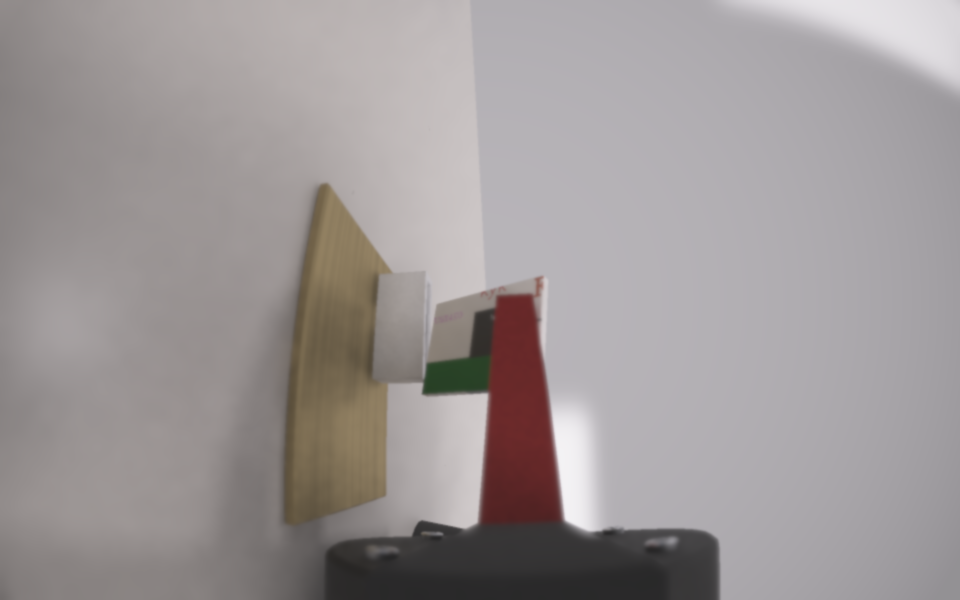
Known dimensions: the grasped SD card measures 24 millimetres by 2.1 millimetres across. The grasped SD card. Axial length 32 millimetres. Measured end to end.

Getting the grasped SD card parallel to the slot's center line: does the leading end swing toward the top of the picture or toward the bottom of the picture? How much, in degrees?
Up, 6°
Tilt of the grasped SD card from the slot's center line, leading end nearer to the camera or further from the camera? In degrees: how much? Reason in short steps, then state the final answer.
If it were straight, the grasped SD card would be seen about 77° from end-on
It's seen about 45° from end-on
Its back end leans 77 - 45 = 32° nearer to the camera, so its leading end points further from the camera
Answer: Further, 32°
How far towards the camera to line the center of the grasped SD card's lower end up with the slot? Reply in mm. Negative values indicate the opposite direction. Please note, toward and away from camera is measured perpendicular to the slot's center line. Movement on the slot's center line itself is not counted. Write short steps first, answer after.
Leading end at (431, 349), slot at (427, 326)
Gap along the axis ≈ 3.0 mm
Pushed straight in, it lands at (419, 349)
Its miss has a component of 8.8 px nearer to the camera
Scale that way ≈ 0.89 px/mm
Offset = 8.8 / 0.89 = 9.9 mm
Answer: -9.9
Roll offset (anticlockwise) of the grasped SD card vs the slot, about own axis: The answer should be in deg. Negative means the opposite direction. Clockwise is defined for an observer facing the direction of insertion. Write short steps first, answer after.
Across its leading end, its midline runs from (424, 395) to (438, 305)
Matched to the slot, that would run from (429, 396) to (434, 303)
So it's rolled about 8° clockwise
Answer: -8
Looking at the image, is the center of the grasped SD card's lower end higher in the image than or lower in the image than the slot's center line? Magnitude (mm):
Lower, 5.9 mm
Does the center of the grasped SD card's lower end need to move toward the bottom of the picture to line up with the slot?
No
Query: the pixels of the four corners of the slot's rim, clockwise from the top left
(427, 282), (430, 286), (428, 372), (425, 370)
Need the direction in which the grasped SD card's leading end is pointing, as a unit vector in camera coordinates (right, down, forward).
[-0.78, 0.20, 0.60]
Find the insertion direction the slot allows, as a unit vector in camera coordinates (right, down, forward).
[-0.99, 0.05, 0.09]
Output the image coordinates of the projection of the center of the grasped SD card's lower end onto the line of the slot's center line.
(438, 326)
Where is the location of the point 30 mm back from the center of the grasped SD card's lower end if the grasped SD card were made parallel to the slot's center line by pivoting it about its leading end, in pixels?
(553, 343)
